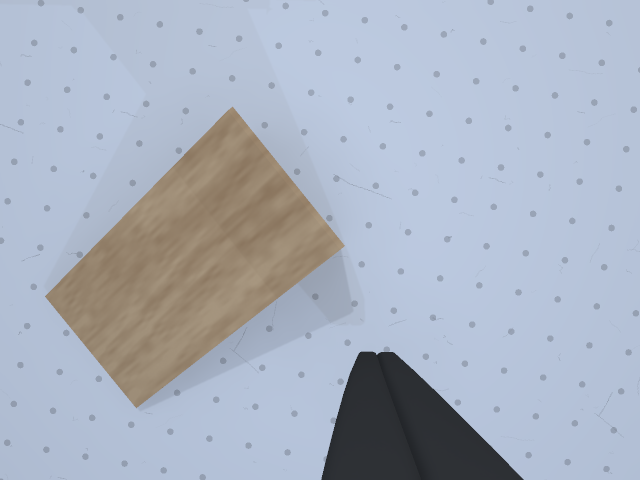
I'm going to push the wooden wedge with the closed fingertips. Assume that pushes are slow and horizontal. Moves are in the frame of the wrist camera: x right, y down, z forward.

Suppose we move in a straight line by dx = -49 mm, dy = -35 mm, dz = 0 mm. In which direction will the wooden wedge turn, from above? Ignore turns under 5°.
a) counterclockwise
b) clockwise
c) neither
c
